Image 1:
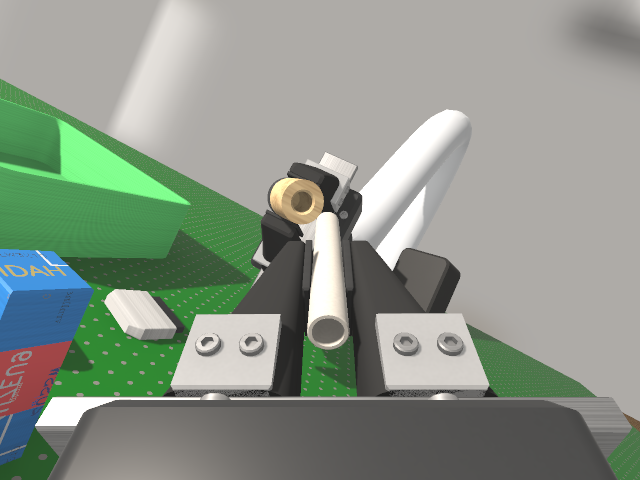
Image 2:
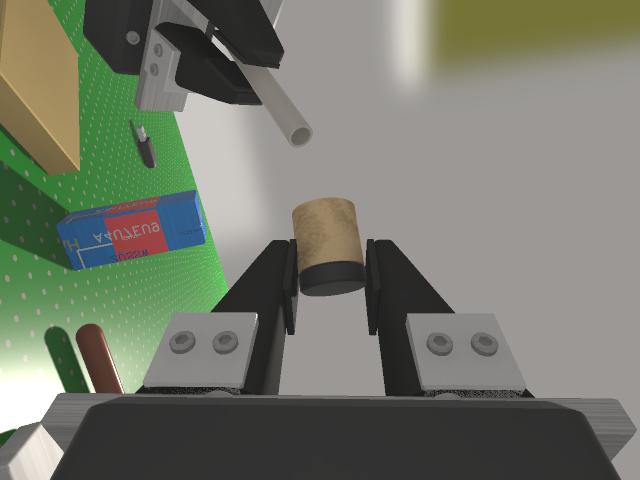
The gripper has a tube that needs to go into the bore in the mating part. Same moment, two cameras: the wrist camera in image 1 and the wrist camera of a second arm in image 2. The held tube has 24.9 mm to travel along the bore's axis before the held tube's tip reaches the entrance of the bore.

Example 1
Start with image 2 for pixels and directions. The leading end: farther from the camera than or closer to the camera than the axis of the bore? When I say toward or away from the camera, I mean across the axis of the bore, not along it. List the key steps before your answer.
Image 2: leading end at [300, 136], bore at [323, 211]
Image 1: leading end at [327, 222], bore at [303, 202]
Let g be the gap along the axis, d the offset away from image 2's camera, and s the offset to the right in image 2
s ≈ -3.9 mm
In image 2 it looks 24.3 mm out along the axis: 0.92 g - 0.39 d - 0.01 s = 24.3
In image 1 it looks 10.7 mm out along the axis: 0.35 g - 0.89 d + 0.28 s = 10.7
Solving: g = 24.9 mm, d = -3.5 mm
Final answer: Closer
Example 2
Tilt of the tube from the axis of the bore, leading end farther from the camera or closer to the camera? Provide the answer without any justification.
Closer
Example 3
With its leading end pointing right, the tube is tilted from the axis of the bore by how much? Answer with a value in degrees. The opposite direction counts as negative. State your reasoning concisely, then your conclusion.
Leading end at [300, 136]
30 mm back along its center line: [265, 86]
If it were straight, that would be at [291, 61]
The difference has a component of 29.6 px left
At about 2.88 px/mm, that's 29.6 / 2.88 = 10.3 mm
Its back end leans asin(10.3 / 30) = 20° that way, so its leading end points right
Final answer: 20
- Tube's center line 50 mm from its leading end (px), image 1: [327, 283]
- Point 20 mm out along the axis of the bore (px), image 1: [320, 207]
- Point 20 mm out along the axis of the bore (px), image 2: [315, 154]
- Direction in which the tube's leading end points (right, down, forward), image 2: [0.44, 0.73, -0.52]
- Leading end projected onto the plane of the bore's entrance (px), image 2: [309, 208]
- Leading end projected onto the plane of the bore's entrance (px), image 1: [304, 214]
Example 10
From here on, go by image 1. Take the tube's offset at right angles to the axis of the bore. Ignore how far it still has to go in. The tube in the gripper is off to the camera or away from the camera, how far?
Away from the camera, 2.4 mm.
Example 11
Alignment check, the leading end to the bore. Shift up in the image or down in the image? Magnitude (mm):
Up, 4.7 mm
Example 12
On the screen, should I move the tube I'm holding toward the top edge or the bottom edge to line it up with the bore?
top
